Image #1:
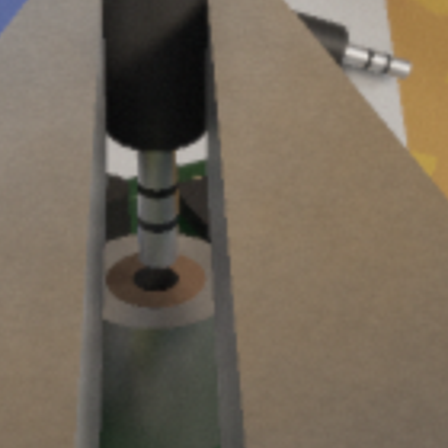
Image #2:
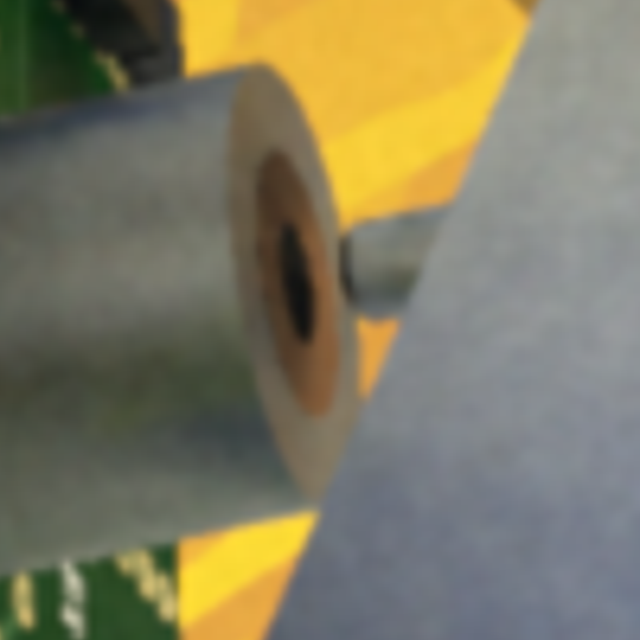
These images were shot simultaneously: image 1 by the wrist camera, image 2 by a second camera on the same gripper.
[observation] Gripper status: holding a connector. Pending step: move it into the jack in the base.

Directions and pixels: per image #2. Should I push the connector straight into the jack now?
Yes. It's lined up and straight, so push it straight in.
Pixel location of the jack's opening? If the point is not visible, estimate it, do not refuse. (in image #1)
(155, 279)
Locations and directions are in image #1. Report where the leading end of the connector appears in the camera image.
(158, 261)
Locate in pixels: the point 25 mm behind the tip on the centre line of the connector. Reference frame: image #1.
(154, 12)
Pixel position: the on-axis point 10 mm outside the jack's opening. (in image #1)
(154, 184)
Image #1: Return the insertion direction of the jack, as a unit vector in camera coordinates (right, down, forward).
[0.01, 0.88, 0.47]
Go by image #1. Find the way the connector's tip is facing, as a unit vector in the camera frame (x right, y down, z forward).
[0.01, 0.88, 0.47]
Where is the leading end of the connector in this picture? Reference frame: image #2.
(348, 275)
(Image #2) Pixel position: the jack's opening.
(296, 283)
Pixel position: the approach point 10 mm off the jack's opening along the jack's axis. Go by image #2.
(575, 224)
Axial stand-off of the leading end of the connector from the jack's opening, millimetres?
2 mm
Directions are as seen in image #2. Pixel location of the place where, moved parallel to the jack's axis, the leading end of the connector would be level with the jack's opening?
(299, 286)
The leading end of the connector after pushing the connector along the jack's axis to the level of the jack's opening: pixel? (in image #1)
(158, 278)
